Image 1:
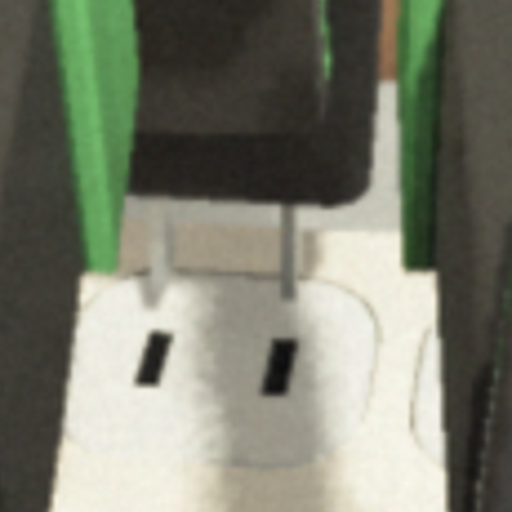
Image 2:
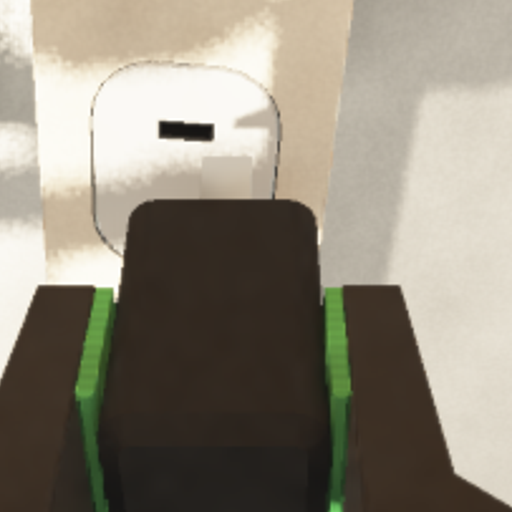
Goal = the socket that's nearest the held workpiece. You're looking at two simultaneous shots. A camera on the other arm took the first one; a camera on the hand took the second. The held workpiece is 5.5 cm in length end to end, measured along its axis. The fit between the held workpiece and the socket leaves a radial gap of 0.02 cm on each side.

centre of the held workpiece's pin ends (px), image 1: x=227, y=277
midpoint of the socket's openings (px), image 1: x=216, y=362
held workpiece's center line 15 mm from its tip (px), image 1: x=225, y=163
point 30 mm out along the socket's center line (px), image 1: x=183, y=130
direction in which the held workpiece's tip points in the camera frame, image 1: [-0.02, 0.81, 0.58]
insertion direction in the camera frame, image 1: [0.06, 0.81, 0.58]
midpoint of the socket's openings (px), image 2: x=184, y=173
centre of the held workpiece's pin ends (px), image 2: x=228, y=200
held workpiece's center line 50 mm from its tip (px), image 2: x=218, y=490
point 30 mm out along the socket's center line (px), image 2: x=169, y=302
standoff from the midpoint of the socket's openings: 0.006 m
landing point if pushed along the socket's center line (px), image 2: x=229, y=179
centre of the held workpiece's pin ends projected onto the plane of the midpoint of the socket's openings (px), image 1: x=232, y=317
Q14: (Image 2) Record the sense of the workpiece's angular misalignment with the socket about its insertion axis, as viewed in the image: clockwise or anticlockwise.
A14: anticlockwise
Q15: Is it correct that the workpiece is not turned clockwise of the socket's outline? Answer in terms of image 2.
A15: Yes
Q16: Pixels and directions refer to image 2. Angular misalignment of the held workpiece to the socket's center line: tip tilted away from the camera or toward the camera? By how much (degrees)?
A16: toward, 4.6°
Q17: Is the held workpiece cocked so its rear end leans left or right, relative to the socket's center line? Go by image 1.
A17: right
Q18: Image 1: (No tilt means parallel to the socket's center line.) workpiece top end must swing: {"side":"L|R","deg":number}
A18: {"side":"L","deg":4.6}
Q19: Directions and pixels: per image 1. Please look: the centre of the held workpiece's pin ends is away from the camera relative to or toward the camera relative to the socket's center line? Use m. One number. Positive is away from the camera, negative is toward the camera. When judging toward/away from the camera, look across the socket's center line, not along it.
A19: 0.006
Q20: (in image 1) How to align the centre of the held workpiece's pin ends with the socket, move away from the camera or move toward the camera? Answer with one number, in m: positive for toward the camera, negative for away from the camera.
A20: 0.006
